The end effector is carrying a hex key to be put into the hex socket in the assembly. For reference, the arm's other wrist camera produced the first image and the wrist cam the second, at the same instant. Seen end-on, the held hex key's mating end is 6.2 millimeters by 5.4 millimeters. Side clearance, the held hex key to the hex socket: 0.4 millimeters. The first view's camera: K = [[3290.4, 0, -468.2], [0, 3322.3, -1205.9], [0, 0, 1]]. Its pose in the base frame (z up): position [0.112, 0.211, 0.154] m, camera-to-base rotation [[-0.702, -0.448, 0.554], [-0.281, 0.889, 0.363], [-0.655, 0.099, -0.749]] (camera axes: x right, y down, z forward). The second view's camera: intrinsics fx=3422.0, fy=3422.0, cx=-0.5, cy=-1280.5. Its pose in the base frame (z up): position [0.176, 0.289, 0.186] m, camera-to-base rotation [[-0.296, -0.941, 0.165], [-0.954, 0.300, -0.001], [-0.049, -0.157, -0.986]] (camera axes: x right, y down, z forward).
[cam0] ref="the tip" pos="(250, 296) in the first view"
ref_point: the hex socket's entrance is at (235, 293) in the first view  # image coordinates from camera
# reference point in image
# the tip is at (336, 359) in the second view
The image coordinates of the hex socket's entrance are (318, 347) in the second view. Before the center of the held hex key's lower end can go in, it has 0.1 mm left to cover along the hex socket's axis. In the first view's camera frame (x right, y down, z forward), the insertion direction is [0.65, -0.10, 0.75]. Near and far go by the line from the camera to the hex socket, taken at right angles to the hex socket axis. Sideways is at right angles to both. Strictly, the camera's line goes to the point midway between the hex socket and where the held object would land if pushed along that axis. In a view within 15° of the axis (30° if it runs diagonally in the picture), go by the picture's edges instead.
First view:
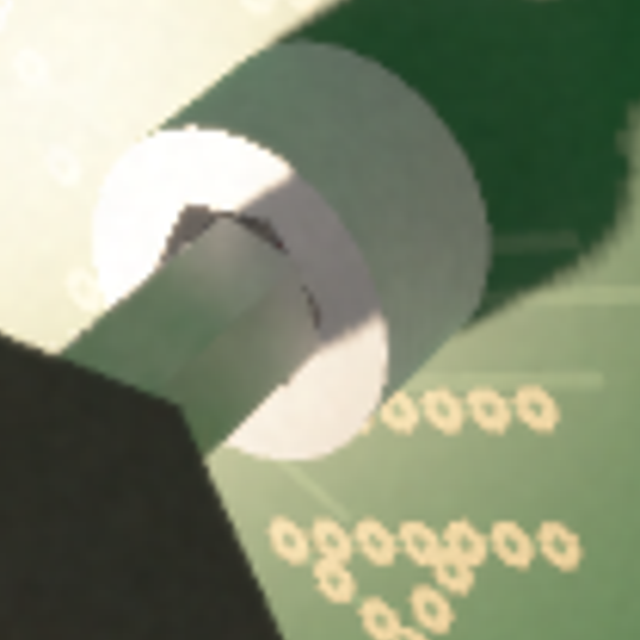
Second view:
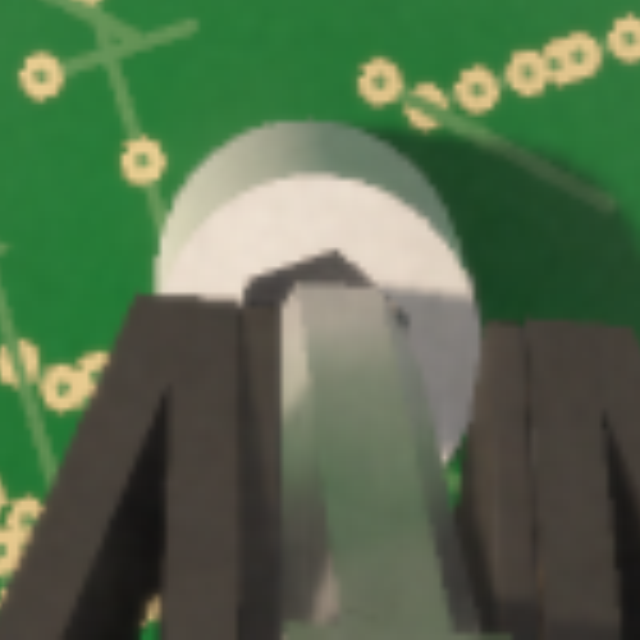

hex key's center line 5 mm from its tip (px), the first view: (181, 358)
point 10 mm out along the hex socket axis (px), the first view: (92, 421)
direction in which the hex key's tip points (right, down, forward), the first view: [0.65, -0.10, 0.75]
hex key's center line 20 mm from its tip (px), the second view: (366, 562)
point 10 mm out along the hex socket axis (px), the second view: (331, 439)
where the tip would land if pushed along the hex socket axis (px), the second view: (335, 358)
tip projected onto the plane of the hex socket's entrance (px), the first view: (252, 294)
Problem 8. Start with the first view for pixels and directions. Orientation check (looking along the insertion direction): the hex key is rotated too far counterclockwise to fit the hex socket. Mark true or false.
False
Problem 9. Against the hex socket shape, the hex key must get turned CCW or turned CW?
CCW
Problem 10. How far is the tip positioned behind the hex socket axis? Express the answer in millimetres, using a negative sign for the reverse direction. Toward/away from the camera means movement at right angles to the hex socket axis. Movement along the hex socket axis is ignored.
-0.6
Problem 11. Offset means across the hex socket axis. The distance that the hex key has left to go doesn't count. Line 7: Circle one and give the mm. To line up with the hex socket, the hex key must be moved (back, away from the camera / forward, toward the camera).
Back, away from the camera, 0.6 mm
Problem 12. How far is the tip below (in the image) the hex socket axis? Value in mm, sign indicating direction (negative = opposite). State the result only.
0.4
